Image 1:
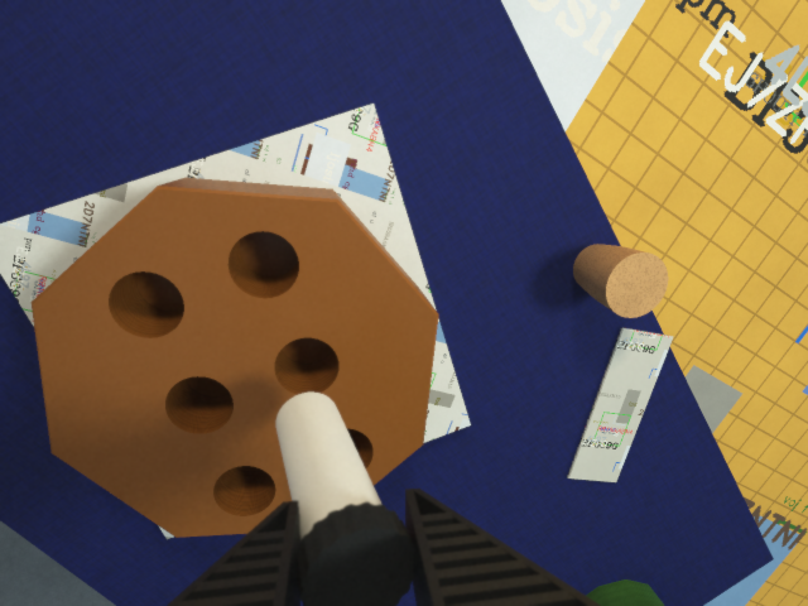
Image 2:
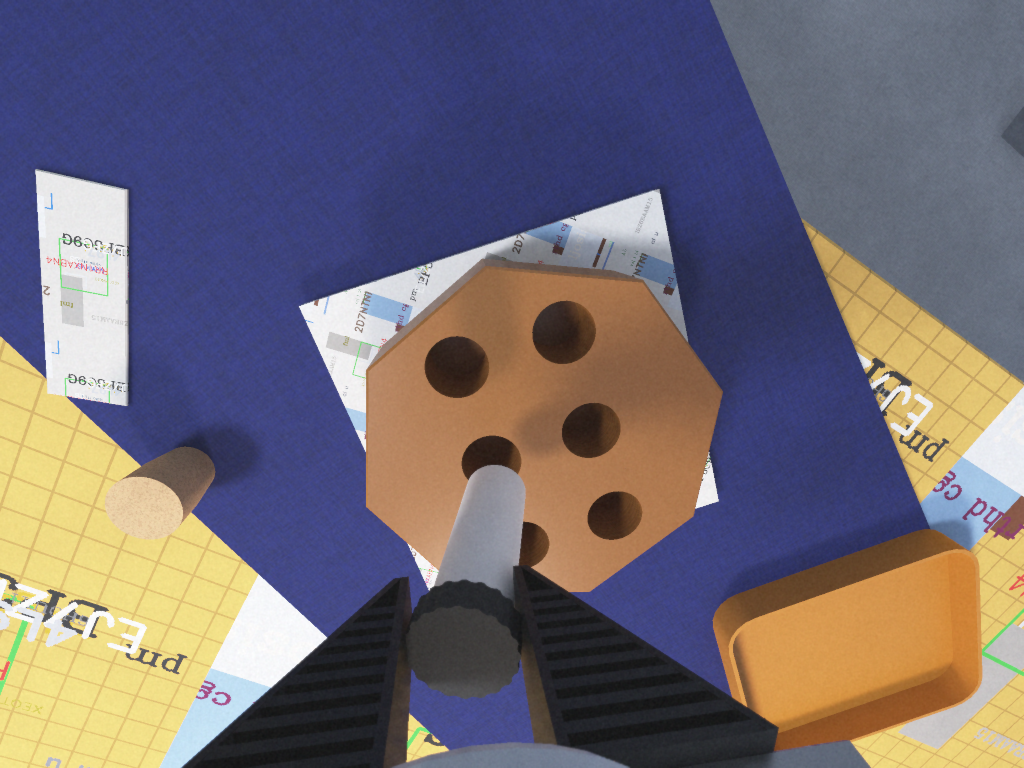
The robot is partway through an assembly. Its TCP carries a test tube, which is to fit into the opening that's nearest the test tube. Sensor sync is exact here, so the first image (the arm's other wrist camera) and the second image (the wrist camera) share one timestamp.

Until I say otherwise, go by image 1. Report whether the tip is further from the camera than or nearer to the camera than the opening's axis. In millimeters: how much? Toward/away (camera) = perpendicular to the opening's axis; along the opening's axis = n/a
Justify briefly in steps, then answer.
Image 1: tip at (307, 418), opening at (307, 367)
Image 2: tip at (496, 490), opening at (491, 462)
Let g be the gap along the axis, d the offset away from image 1's camera, and s the offset to the right in image 1
s ≈ 0.2 mm
In image 1 it looks 17.3 mm out along the axis: 0.42 g + 0.91 d = 17.3
In image 2 it looks 9.6 mm out along the axis: 0.46 g - 0.88 d - 0.14 s = 9.6
Solving: g = 30.4 mm, d = 5.0 mm
So: further, 5.0 mm
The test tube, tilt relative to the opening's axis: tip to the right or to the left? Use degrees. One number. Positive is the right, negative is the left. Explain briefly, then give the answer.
Tip at (307, 418)
50 mm back along its center line: (341, 518)
If it were straight, that would be at (306, 526)
The difference has a component of 35.2 px to the right
At about 4.12 px/mm, that's 35.2 / 4.12 = 8.5 mm
Its tail end leans asin(8.5 / 50) = 10° that way, so its tip points to the left
So: -10
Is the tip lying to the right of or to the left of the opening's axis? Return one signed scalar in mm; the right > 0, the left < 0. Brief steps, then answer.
Tip at (307, 418), opening at (307, 367)
Gap along the axis ≈ 30.3 mm
Pushed straight in, it lands at (307, 378)
Its miss has a component of 0.5 px to the right
Scale that way ≈ 2.59 px/mm
Offset = 0.5 / 2.59 = 0.2 mm
So: 0.2
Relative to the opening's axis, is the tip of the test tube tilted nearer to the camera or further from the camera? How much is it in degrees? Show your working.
If it were straight, the test tube would be seen about 31° from end-on
It's seen about 31° from end-on
Its tail end leans 31 - 31 = 0°
So: 0°
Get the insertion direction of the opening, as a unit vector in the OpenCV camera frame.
[-0.18, -0.31, 0.94]
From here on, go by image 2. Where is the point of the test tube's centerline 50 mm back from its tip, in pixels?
(474, 591)
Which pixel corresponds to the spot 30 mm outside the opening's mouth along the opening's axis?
(496, 502)
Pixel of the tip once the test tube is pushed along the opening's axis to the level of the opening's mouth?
(491, 452)
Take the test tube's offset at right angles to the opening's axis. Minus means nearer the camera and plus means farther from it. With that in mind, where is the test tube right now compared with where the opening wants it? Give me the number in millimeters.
-4.9 mm
